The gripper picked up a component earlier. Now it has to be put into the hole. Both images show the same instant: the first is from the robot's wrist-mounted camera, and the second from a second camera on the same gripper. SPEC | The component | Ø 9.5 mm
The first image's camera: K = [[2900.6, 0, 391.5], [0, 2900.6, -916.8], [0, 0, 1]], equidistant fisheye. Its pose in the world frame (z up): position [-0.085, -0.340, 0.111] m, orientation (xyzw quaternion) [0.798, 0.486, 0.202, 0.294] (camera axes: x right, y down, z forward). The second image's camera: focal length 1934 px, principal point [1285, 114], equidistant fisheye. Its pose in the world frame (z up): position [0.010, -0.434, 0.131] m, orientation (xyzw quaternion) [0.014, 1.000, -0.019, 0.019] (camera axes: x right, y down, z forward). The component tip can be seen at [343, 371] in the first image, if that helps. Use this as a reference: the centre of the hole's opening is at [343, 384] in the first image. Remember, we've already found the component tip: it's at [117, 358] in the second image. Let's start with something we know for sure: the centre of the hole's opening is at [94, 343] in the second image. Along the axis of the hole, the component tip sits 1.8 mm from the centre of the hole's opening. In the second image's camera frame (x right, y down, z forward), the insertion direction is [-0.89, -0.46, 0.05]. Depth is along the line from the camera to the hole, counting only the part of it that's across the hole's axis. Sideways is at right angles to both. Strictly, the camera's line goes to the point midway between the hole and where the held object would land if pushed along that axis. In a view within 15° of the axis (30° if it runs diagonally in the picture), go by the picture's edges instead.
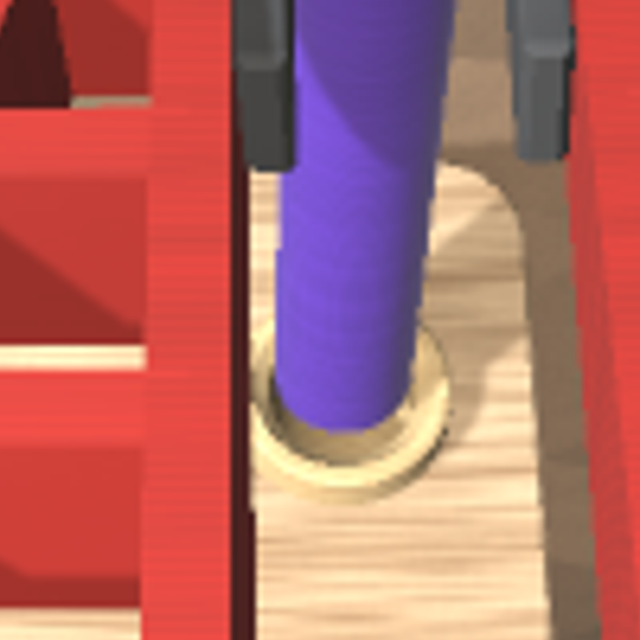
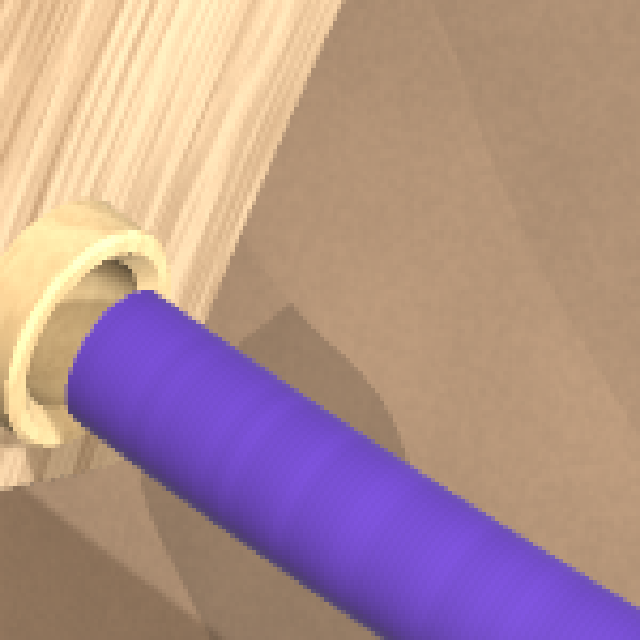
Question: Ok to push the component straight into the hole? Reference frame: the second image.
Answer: Yes. It's lined up and straight, so guide it straight in.
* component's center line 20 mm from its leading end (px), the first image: [351, 251]
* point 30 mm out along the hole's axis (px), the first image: [356, 200]
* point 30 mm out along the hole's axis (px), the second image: [474, 605]
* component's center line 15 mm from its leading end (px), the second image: [298, 486]
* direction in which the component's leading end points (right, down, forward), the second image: [-0.89, -0.46, 0.05]
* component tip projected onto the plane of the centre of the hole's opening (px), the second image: [97, 343]
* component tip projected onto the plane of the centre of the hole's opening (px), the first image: [342, 380]
